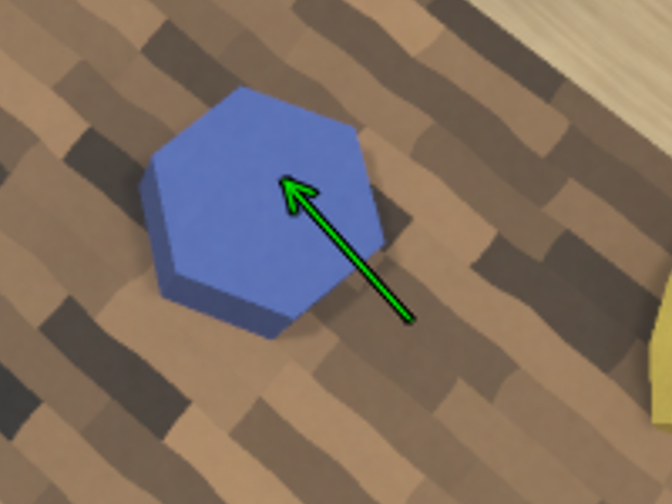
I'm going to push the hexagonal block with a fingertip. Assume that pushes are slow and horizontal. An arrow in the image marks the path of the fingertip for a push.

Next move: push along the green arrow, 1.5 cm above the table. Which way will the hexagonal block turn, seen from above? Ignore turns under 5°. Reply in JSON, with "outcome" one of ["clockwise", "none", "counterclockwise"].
{"outcome": "counterclockwise"}
